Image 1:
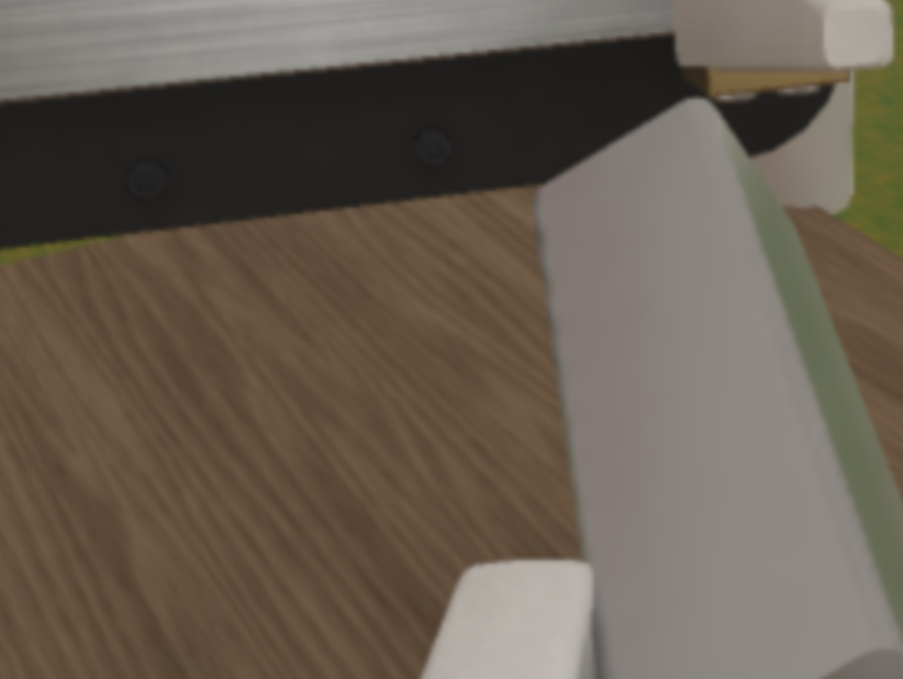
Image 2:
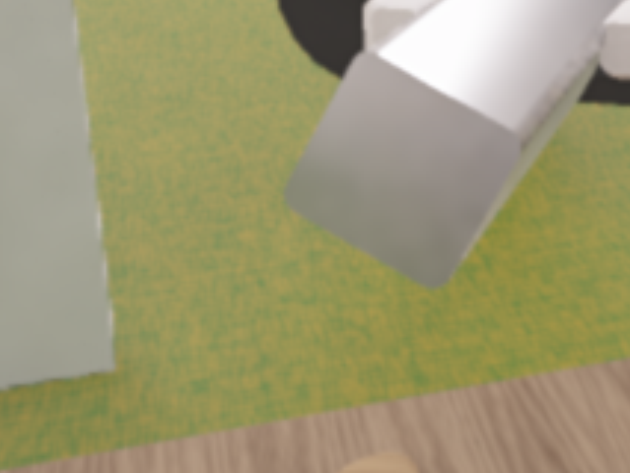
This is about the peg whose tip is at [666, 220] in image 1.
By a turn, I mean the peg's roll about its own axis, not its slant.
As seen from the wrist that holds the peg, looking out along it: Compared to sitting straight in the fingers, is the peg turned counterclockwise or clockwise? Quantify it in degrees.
counterclockwise, 30°

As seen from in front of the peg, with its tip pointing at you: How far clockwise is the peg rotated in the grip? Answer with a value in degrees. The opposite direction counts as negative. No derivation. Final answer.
30

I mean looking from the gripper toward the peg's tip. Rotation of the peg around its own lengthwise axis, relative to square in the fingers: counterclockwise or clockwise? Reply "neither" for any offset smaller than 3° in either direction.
counterclockwise
